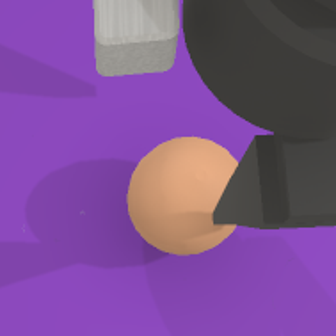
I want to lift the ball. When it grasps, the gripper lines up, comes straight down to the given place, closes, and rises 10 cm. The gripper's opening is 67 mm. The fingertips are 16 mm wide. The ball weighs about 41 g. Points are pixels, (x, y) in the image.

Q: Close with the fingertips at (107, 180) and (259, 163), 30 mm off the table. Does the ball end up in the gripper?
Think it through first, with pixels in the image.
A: Way in: clear.
The fingers overlap it by 21 mm from their tips.
Width at the pads: 48 mm
Once gripped, the pads press on it about 10° from head-on.
Weight: about 41 g
Center of mass: (185, 196), 10 mm horizontally from the middle of where it's gripped
The pads can hold that.
Answer: Yes.
